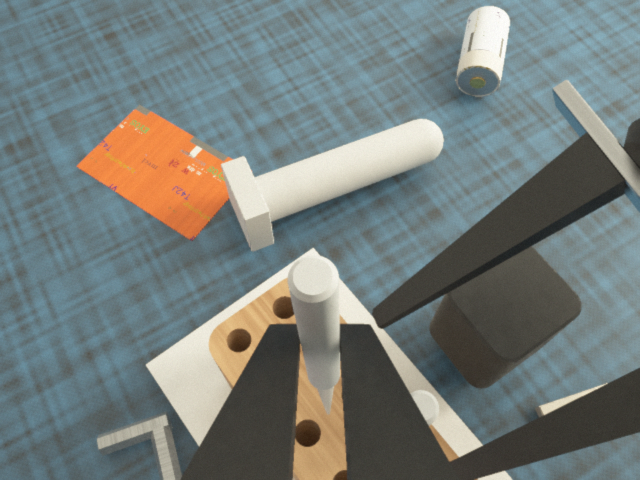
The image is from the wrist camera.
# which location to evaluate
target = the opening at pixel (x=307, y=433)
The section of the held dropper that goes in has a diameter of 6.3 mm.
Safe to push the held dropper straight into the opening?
No. Shift the held dropper 7.3 mm left and 5.8 mm down in the image. Then slide it straight in.

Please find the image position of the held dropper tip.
(328, 412)

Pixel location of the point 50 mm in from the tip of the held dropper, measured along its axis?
(324, 378)

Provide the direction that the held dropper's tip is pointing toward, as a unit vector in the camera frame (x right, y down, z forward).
[0.03, 0.45, 0.89]

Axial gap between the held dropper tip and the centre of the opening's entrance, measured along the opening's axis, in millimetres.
Unclear from nearly end-on: probably 0 to 21 mm. A side view would settle it.

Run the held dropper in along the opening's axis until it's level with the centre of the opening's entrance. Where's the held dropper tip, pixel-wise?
(328, 416)

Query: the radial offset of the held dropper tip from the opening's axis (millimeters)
9.3 mm
